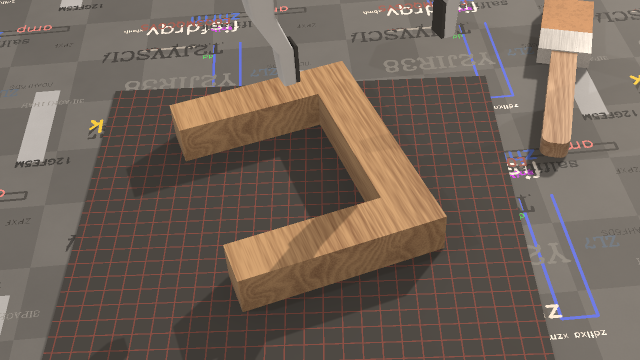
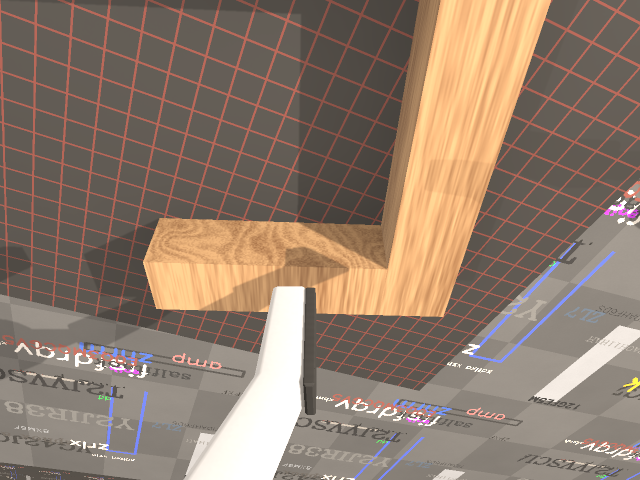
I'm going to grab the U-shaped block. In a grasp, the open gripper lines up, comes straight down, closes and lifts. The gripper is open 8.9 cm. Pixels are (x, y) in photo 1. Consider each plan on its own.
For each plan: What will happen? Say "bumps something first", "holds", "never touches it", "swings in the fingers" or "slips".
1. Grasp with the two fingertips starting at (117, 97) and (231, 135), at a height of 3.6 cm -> never touches it
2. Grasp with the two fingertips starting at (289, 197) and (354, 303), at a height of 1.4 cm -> holds
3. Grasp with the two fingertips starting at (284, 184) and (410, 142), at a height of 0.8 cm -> holds
